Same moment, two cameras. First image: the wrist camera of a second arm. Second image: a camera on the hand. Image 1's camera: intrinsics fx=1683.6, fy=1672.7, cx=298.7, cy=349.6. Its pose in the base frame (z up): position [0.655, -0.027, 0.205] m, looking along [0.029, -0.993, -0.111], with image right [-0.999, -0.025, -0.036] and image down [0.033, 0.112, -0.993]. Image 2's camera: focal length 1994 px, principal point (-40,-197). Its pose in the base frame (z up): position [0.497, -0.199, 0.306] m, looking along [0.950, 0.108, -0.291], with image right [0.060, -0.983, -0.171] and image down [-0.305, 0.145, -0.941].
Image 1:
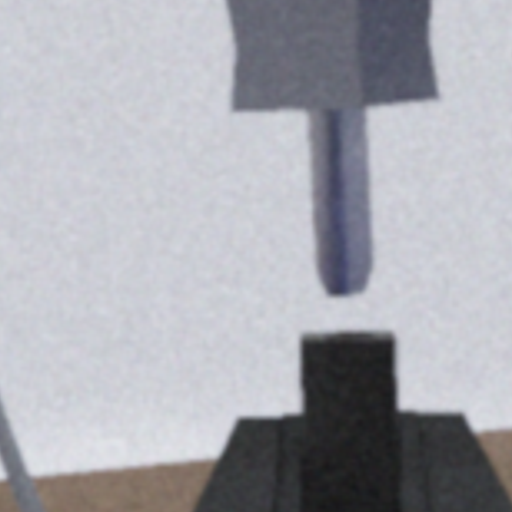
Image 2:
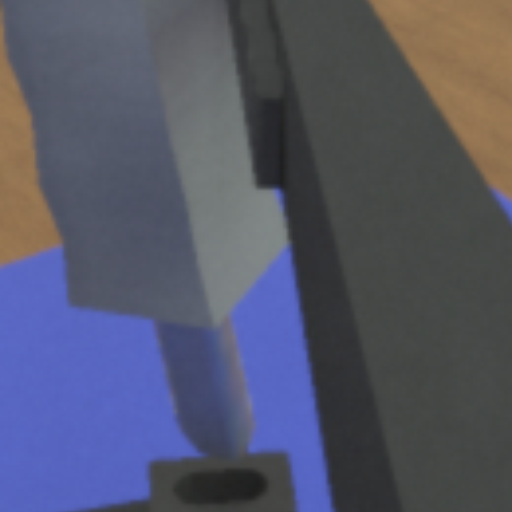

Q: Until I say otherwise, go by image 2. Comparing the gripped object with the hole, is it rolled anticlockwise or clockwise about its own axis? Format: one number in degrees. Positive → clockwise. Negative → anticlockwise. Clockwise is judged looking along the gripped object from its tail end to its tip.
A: 32
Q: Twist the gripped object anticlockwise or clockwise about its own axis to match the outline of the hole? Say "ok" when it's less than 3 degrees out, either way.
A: anticlockwise
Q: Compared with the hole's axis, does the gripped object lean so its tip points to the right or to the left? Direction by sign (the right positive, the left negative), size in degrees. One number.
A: 6
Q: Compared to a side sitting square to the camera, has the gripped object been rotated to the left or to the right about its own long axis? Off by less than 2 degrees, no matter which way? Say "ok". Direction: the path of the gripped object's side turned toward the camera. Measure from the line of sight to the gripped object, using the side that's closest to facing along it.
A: left
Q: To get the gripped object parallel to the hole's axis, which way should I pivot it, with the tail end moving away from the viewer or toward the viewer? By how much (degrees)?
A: 1 degree toward
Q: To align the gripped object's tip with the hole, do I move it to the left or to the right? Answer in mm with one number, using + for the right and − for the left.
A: -0.4
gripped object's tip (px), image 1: (346,294)
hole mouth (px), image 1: (347,335)
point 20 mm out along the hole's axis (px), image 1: (341,134)
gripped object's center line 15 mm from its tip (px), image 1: (338,143)
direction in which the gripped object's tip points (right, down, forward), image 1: [0.06, 0.98, 0.17]
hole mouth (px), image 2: (221,486)
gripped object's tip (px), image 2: (221,449)
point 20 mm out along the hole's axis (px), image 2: (200,299)
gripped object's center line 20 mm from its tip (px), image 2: (178,259)
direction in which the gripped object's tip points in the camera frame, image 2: [0.23, 0.94, 0.27]
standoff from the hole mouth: 4.1 mm
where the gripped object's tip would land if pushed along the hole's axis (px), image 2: (225,486)
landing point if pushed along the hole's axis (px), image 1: (347,334)
